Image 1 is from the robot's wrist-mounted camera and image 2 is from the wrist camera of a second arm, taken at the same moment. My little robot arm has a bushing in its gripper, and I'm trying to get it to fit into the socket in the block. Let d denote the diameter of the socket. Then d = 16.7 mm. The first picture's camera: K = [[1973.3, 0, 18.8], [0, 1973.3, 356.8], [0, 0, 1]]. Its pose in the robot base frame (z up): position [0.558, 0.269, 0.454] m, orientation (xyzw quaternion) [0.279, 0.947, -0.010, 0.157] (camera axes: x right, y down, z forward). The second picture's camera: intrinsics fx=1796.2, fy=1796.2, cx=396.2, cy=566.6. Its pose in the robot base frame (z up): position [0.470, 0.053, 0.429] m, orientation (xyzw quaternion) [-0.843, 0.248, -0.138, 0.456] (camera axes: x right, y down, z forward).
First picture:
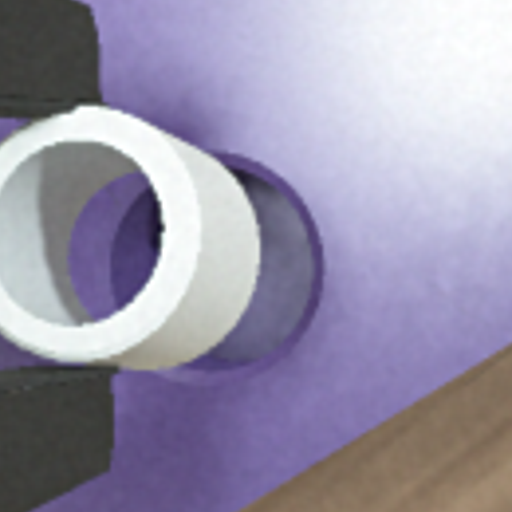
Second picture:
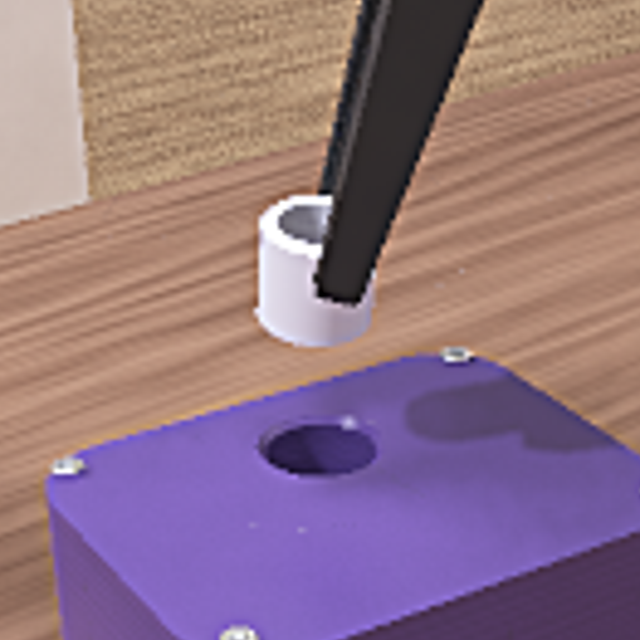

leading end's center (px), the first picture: (147, 254)
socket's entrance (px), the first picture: (206, 268)
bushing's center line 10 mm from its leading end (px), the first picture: (99, 240)
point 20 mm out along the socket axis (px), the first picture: (146, 276)
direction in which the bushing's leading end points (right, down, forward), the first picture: [0.37, 0.05, 0.93]
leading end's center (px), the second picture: (314, 315)
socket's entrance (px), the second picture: (321, 444)
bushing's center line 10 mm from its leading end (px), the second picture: (318, 252)
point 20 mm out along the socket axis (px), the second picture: (318, 321)
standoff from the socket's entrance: 0.0217 m
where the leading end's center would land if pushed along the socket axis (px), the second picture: (317, 449)
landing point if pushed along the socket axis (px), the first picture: (213, 249)
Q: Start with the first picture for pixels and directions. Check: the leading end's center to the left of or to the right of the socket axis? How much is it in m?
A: right, 0.0005 m
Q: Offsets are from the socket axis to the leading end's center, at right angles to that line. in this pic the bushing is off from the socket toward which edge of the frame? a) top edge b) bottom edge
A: a
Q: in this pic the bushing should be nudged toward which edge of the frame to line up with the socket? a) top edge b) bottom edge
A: b
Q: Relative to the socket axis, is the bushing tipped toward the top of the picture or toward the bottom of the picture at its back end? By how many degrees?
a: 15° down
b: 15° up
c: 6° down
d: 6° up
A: d
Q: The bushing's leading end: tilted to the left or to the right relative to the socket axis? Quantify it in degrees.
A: right, 4°
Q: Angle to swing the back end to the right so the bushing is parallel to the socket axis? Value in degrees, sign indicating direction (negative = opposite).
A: 4
